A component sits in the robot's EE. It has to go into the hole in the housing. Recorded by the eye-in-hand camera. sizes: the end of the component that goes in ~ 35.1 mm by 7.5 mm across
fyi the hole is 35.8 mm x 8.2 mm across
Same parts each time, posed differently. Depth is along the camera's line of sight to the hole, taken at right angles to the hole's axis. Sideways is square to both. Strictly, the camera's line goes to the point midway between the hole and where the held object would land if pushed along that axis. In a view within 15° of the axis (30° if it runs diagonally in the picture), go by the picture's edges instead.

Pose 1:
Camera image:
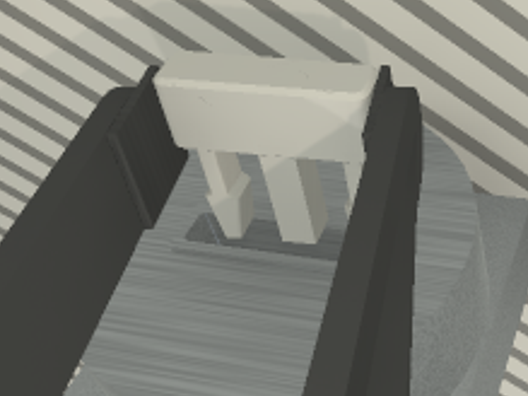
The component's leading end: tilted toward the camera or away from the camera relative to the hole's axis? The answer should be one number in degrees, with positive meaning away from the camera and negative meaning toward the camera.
-1

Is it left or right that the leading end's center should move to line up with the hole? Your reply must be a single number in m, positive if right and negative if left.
-0.0071
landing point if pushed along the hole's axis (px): (309, 241)

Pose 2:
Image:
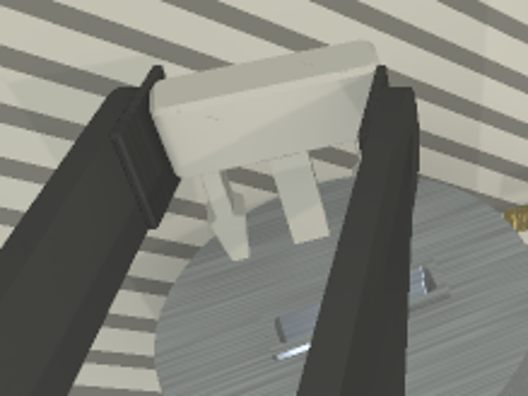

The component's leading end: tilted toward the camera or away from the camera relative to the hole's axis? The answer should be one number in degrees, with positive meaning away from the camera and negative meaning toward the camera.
+1

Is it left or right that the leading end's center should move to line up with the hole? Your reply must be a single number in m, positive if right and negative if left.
+0.0058
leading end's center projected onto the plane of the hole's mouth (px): (330, 310)

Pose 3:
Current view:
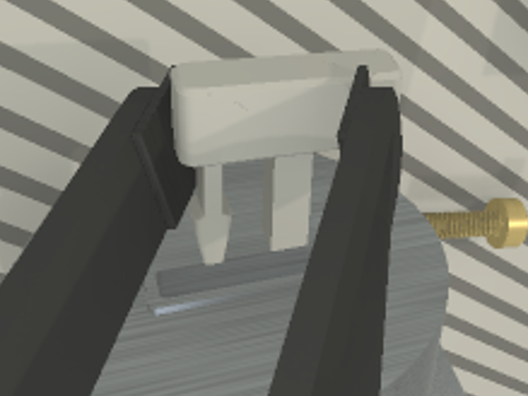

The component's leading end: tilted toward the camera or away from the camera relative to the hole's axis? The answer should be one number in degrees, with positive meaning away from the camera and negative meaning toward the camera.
0

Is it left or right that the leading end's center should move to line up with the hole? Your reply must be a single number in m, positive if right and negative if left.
-0.0061
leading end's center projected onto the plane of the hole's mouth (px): (282, 275)

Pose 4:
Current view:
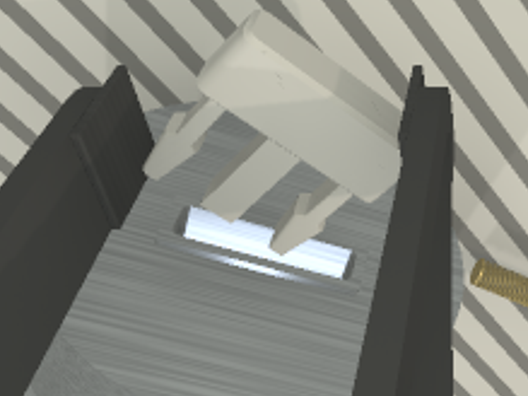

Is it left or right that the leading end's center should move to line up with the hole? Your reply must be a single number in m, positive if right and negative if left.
+0.0108
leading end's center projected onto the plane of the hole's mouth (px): (214, 224)

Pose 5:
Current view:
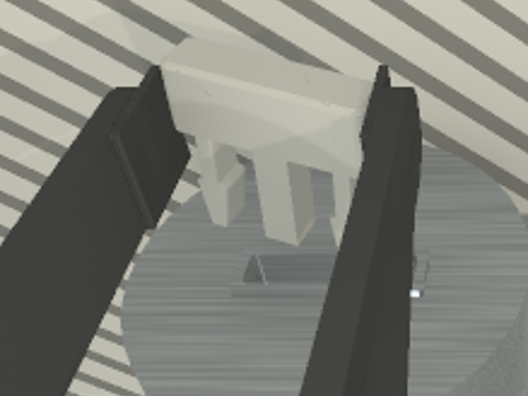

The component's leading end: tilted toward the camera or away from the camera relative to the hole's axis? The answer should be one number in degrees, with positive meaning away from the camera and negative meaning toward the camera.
+2

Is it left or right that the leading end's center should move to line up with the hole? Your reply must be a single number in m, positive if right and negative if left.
+0.0058
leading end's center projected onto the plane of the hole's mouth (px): (301, 267)

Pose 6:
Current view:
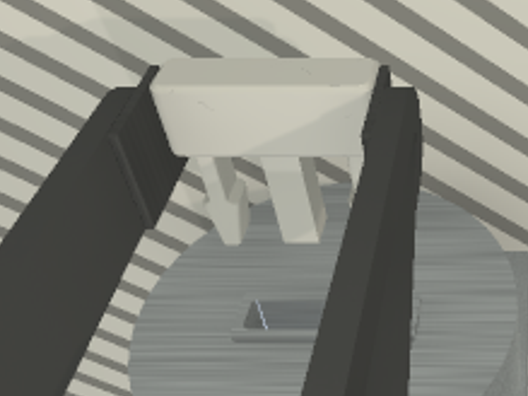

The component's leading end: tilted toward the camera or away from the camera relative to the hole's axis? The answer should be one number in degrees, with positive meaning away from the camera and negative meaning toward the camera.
0

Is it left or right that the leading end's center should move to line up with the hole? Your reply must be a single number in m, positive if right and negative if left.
0.0000
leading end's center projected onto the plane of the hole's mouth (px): (327, 314)

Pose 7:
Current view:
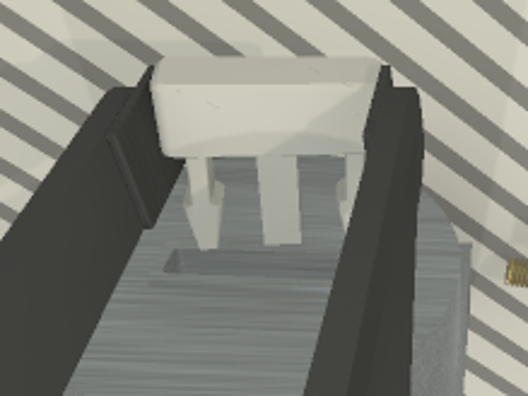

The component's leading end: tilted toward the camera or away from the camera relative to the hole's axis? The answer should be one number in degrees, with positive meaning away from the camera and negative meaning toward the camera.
+7

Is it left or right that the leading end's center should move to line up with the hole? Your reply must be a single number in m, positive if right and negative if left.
-0.0061
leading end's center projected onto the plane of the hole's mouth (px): (287, 265)
